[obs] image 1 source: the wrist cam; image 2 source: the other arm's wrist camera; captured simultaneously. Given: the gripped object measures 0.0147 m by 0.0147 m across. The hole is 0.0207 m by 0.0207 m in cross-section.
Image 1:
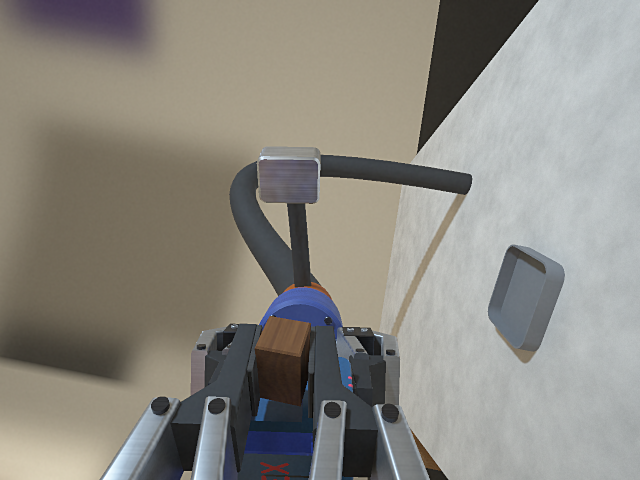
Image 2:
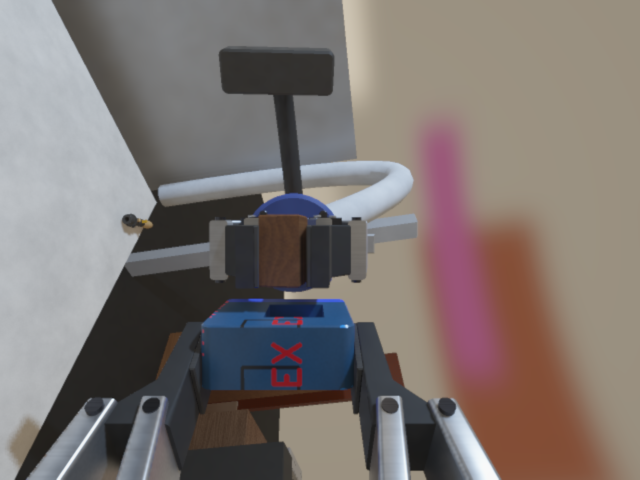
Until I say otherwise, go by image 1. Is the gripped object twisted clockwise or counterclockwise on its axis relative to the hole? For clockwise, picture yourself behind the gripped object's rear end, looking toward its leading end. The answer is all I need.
Clockwise
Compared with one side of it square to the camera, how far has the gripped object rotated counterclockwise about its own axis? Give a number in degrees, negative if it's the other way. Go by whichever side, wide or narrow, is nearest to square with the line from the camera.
-18
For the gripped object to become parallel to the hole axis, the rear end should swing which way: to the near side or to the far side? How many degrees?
Far side, 2°
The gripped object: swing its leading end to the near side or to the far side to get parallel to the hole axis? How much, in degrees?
Near side, 2°
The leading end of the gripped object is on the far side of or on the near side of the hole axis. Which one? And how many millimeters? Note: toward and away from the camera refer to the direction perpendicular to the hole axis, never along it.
Near side, 3 mm
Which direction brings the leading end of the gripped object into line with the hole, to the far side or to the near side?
Far side
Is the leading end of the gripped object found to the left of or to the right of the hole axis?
Right
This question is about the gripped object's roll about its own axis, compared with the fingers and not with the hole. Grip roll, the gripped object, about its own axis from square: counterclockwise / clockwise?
Clockwise
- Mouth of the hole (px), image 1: (275, 395)
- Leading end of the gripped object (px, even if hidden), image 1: (285, 385)
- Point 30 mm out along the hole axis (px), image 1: (272, 336)
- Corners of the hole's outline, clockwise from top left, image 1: (252, 372), (304, 374), (301, 422), (243, 420)
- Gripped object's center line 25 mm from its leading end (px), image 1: (283, 335)
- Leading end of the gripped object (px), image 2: (283, 285)
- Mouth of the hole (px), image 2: (295, 310)
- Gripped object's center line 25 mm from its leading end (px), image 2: (283, 217)
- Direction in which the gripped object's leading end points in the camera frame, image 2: [0.00, 1.00, -0.01]
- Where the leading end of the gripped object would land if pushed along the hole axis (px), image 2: (283, 309)
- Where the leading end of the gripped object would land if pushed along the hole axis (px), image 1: (286, 401)
